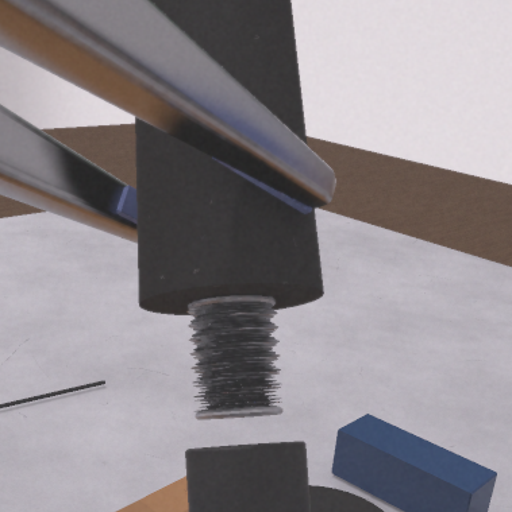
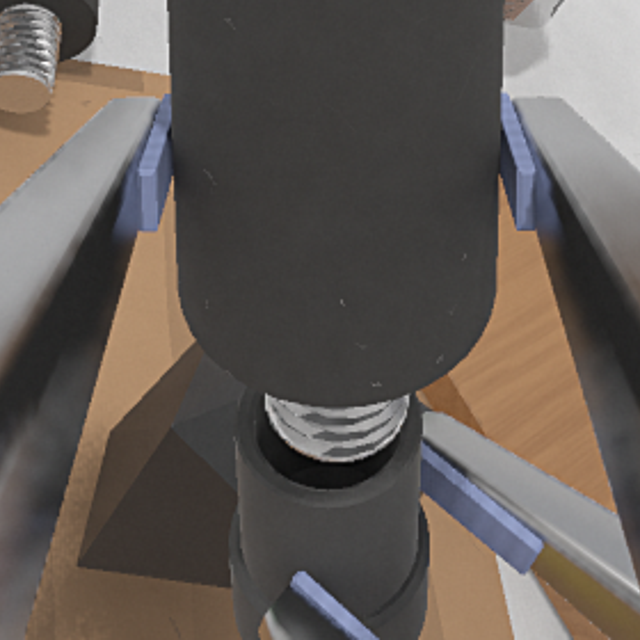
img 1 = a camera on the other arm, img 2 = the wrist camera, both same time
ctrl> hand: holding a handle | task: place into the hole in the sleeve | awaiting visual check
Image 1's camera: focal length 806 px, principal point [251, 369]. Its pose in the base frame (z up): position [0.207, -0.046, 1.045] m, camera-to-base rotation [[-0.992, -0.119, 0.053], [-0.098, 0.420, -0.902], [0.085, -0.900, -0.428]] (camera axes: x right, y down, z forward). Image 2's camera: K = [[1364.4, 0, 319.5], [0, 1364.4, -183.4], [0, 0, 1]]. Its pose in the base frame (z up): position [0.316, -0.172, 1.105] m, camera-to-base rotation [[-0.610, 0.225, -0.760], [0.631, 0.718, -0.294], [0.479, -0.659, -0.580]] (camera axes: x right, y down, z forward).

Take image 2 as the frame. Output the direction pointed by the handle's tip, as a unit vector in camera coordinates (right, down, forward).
[0.01, 0.87, 0.50]
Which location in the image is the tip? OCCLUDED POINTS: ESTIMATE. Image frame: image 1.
[239, 416]
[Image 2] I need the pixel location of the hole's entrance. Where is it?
[328, 417]
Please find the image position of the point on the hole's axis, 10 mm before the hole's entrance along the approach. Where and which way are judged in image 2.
[327, 357]
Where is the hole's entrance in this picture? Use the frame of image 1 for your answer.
[245, 445]
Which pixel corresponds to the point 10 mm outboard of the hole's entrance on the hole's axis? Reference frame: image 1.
[241, 388]
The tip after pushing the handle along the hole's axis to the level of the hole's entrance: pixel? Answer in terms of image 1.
[241, 445]
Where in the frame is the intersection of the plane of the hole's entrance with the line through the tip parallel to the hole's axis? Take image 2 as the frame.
[337, 430]
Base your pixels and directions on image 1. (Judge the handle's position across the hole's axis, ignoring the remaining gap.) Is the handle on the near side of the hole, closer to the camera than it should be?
Yes
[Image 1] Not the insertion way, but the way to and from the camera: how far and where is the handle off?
1.8 mm too close to the camera
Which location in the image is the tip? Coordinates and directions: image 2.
[337, 400]
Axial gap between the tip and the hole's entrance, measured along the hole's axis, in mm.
5.0 mm
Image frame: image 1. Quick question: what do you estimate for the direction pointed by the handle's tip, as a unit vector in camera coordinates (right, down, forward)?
[0.07, 0.99, -0.08]
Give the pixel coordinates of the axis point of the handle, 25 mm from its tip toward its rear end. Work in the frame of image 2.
[336, 237]
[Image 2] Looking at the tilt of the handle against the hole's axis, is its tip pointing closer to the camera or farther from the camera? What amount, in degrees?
0 degrees
